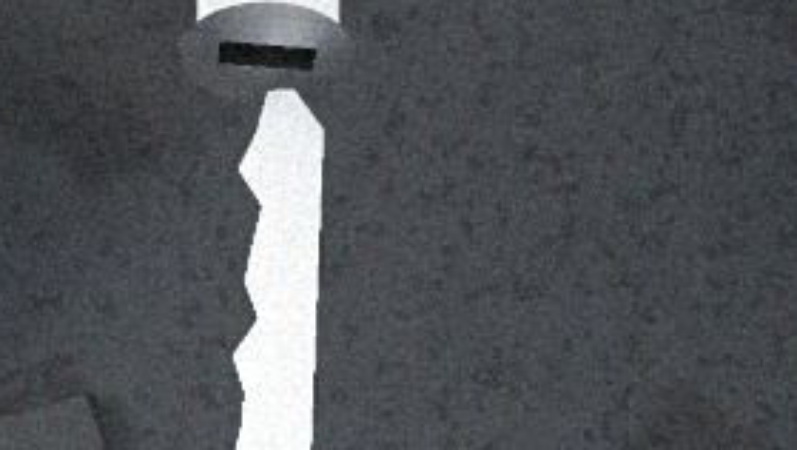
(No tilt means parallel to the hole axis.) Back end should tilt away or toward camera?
toward

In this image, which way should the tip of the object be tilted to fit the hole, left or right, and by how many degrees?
Left, 2 degrees

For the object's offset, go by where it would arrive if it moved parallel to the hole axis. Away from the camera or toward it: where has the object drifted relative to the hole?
Away from it

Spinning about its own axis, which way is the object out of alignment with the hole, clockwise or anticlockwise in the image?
It's out anticlockwise.

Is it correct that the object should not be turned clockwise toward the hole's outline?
No

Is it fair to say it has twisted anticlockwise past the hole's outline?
Yes

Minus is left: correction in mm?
-1.3 mm

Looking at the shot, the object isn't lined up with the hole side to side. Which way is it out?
Right

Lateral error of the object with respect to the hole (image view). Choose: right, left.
Right
